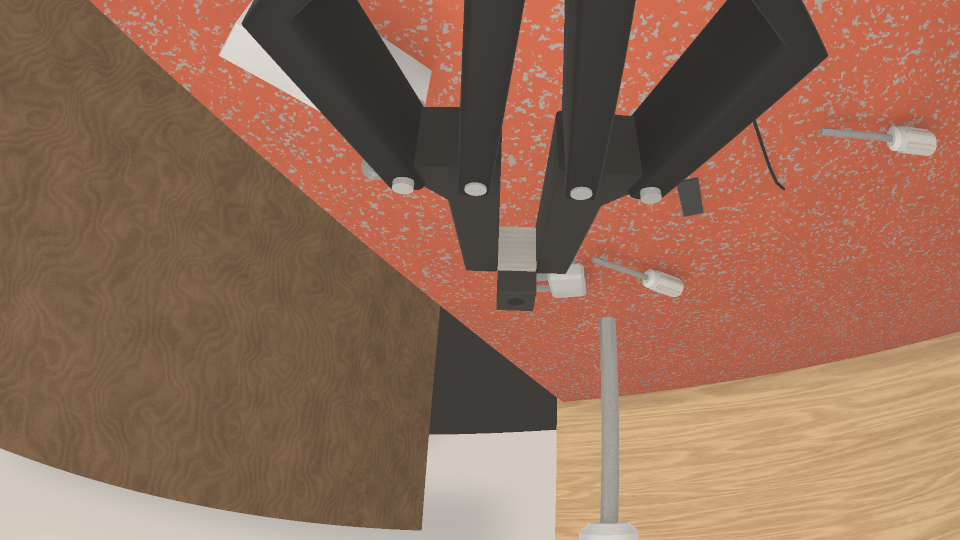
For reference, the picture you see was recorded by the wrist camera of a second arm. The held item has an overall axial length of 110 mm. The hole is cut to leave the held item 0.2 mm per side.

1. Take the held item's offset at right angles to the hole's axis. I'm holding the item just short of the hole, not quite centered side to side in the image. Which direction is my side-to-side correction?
Leftward.

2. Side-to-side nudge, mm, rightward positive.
-28.5 mm

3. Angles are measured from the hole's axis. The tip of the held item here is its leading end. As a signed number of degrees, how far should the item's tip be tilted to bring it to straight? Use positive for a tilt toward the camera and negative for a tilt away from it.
-5°

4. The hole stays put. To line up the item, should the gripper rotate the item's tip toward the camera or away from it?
Rotate the tip 5° away from the camera.

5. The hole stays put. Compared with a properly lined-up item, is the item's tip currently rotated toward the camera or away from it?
The tip is rotated 5° toward the camera.

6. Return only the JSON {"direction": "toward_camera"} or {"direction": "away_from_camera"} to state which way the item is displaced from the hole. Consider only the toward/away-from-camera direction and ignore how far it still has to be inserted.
{"direction": "away_from_camera"}
